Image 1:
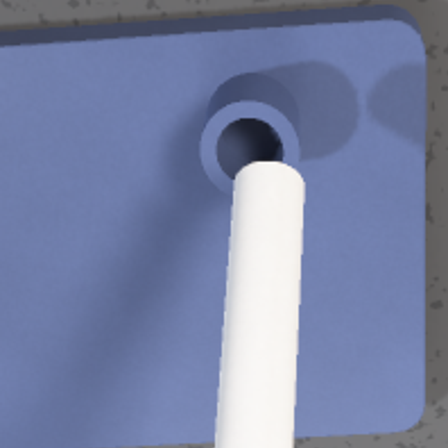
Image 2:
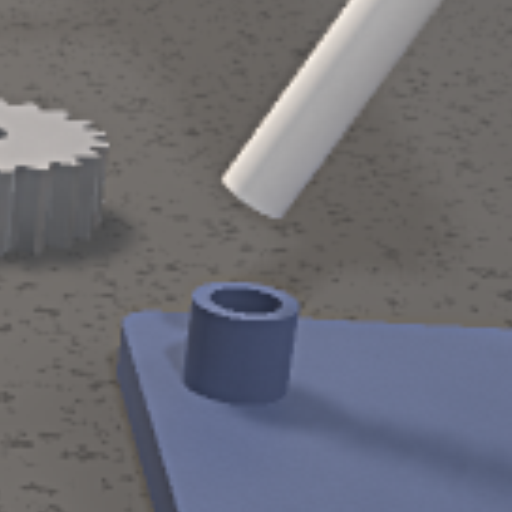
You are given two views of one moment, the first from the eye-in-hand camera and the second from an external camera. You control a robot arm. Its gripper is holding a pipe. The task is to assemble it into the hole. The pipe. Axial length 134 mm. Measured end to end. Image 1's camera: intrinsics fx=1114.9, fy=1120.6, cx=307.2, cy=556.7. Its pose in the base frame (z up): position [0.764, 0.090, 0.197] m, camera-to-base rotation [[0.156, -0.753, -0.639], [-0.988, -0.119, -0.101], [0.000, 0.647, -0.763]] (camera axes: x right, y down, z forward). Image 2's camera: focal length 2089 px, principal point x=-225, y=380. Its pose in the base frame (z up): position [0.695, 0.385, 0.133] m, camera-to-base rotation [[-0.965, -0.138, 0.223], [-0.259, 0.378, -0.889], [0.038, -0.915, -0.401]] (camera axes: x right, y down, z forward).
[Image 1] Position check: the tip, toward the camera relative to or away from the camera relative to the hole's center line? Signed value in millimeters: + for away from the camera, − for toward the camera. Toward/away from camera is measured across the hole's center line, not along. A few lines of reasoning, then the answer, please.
Image 1: tip at x=269, y=186, hole at x=249, y=152
Image 2: tip at x=252, y=197, hole at x=245, y=300
Let g be the gap along the axis, d the offset away from image 1's camera, and s the offset to the right in image 1
s ≈ 3.4 mm
In image 1 it looks 4.2 mm out along the axis: 0.35 g + 0.94 d - 0.02 s = 4.2
In image 2 it looks 15.1 mm out along the axis: 0.94 g + 0.01 d + 0.35 s = 15.1
Solving: g = 14.8 mm, d = -1.0 mm
Final answer: -1.0

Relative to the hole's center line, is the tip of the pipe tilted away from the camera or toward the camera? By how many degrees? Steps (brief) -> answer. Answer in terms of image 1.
If it were straight, the pipe would be seen about 22° from end-on
It's seen about 50° from end-on
Its rear end leans 50 - 22 = 28° away from the camera, so its tip points toward the camera
Final answer: toward, 28°
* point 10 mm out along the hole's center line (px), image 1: x=247, y=177
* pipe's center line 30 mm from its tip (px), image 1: x=258, y=363
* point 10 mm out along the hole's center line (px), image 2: x=254, y=236
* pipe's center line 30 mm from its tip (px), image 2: x=377, y=26
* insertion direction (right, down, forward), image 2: [-0.04, 0.92, 0.40]
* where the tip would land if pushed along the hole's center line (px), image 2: x=239, y=292
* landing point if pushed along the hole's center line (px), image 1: x=271, y=148
